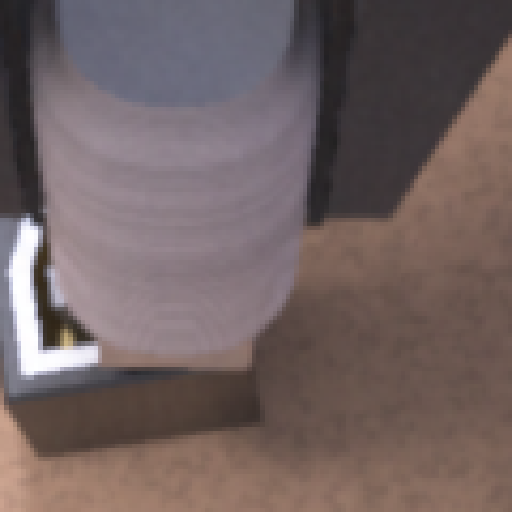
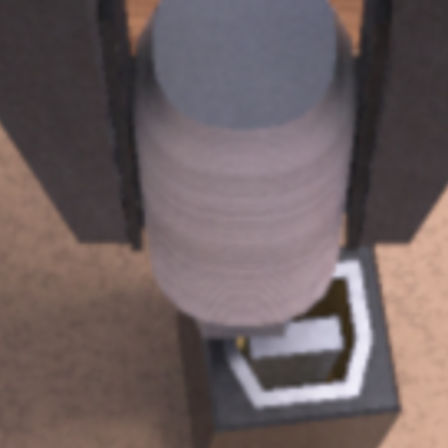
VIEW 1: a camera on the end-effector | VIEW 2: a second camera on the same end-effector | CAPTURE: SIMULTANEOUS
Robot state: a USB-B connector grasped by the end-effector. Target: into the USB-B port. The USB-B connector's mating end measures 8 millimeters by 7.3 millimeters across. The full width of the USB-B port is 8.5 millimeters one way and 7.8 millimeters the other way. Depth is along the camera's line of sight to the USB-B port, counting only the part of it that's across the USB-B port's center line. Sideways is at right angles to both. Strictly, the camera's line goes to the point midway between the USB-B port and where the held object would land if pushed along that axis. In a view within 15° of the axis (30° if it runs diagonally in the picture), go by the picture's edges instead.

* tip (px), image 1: (174, 302)
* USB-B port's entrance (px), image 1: (106, 273)
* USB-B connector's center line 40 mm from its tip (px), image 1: (175, 46)
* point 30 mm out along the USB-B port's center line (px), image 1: (30, 104)
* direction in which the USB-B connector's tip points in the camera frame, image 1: [0.02, 0.31, 0.95]
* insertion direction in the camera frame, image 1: [0.12, 0.29, 0.95]
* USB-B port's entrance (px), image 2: (296, 334)
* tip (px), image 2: (243, 287)
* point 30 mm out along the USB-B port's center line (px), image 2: (356, 194)
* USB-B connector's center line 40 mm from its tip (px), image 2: (244, 83)
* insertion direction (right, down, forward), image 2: [-0.08, 0.32, 0.94]
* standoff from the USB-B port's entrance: 2.8 mm
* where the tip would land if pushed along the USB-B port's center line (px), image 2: (239, 298)
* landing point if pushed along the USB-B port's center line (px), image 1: (179, 315)

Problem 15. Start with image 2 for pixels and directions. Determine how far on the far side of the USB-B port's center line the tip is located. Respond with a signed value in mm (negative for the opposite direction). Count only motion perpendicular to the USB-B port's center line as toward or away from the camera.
0.9

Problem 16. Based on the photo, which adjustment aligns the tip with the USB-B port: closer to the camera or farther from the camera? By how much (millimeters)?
closer, 0.9 mm

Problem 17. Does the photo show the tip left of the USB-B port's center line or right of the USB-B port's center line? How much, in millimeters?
left, 4.6 mm

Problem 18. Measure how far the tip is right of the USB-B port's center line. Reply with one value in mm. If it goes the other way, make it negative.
-4.6

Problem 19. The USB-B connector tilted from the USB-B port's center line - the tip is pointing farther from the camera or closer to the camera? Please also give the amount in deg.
farther, 3 degrees

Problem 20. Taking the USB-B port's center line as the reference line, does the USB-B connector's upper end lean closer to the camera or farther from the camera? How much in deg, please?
closer, 3 degrees

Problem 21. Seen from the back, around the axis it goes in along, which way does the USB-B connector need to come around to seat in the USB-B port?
Counterclockwise

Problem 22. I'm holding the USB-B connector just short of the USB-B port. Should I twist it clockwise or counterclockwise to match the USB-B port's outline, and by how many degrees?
Counterclockwise, 8 degrees.
